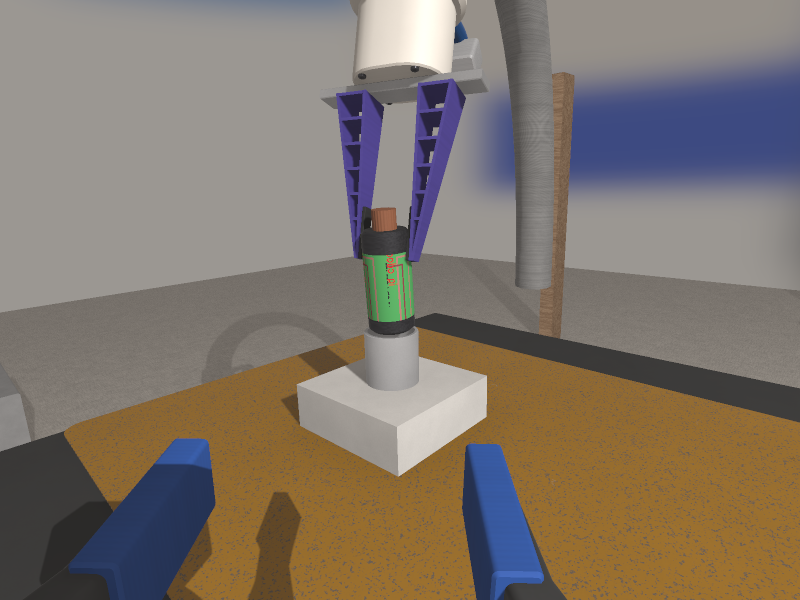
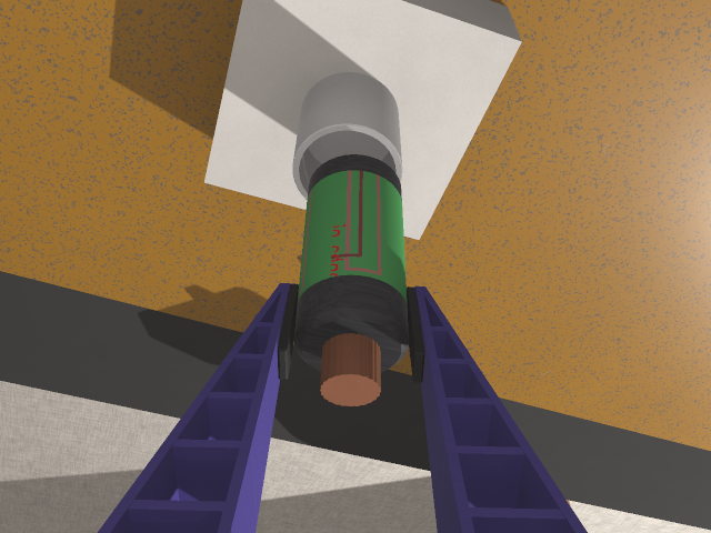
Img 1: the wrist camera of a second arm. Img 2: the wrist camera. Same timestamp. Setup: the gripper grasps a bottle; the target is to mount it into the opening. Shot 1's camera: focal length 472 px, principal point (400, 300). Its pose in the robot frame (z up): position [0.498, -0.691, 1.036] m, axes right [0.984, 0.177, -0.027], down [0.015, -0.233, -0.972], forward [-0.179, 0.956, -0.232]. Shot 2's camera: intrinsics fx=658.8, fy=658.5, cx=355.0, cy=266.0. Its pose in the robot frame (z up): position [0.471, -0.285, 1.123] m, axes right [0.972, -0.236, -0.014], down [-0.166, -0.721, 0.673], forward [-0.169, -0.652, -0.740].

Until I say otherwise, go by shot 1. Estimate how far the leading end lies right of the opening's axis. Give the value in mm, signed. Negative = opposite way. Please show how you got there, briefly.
Leading end at (392, 327), opening at (391, 330)
Gap along the axis ≈ 3.1 mm
Pushed straight in, it lands at (392, 332)
Its miss has a component of 1.2 px right
Scale that way ≈ 1.54 px/mm
Offset = 1.2 / 1.54 = 0.8 mm
=> 0.8

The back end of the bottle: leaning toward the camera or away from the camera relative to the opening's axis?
toward

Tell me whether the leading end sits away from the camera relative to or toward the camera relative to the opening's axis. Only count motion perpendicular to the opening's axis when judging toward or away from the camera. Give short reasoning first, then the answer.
Shot 1: leading end at (392, 327), opening at (391, 330)
Shot 2: leading end at (355, 187), opening at (347, 173)
Let g be the gap along the axis, d the offset away from shot 1's camera, and s the offset to the right in shot 1
s ≈ 0.8 mm
In shot 1 it looks 1.8 mm out along the axis: 0.96 g + 0.29 d = 1.8
In shot 2 it looks 4.5 mm out along the axis: 0.56 g - 0.73 d - 0.39 s = 4.5
Solving: g = 3.1 mm, d = -4.2 mm
=> toward
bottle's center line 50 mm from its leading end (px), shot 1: (386, 251)
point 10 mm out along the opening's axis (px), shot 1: (390, 315)
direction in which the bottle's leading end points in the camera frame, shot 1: [0.07, 0.95, 0.31]
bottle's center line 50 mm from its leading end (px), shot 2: (352, 308)
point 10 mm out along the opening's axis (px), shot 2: (346, 191)
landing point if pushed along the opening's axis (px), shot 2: (355, 181)
